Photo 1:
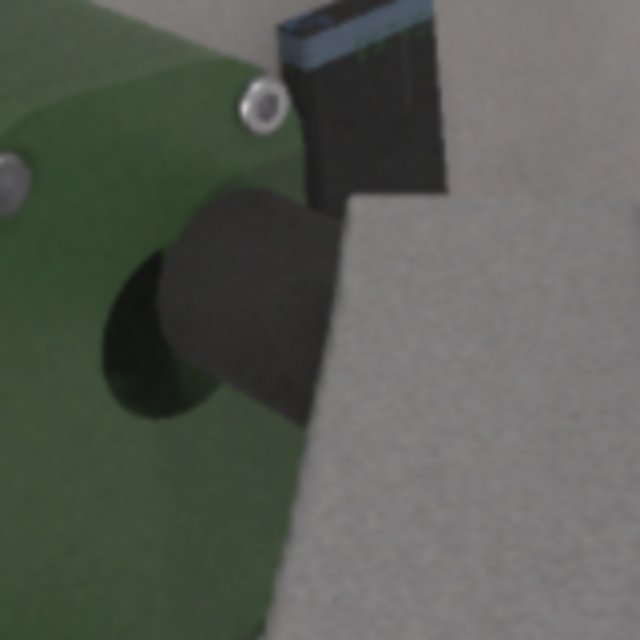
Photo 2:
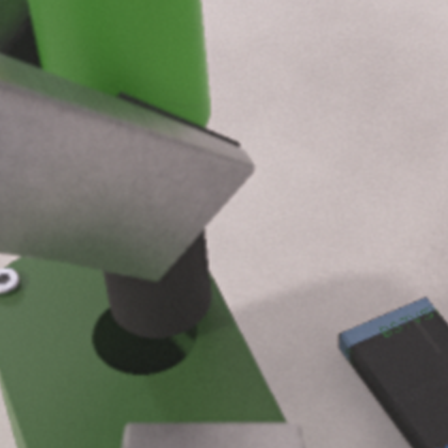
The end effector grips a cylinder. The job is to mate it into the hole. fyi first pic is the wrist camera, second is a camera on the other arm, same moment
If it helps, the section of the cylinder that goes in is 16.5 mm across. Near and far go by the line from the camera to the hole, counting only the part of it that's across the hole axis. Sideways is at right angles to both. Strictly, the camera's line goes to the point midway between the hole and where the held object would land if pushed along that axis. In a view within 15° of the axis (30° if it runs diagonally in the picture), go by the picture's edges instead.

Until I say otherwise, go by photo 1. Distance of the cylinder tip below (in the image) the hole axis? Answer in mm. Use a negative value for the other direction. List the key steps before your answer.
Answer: Tip at (221, 270), hole at (180, 328)
Gap along the axis ≈ 0.3 mm
Pushed straight in, it lands at (219, 268)
Its miss has a component of 70.4 px up in the image
Scale that way ≈ 11.55 px/mm
Offset = 70.4 / 11.55 = 6.1 mm
So: -6.1
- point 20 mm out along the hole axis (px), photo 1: (330, 407)
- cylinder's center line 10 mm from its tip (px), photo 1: (292, 307)
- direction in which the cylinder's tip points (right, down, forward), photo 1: [-0.68, -0.22, 0.69]
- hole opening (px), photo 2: (144, 334)
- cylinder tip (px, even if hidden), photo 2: (161, 305)
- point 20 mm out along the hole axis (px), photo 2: (132, 246)
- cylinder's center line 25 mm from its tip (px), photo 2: (145, 196)
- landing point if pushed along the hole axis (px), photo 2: (162, 307)
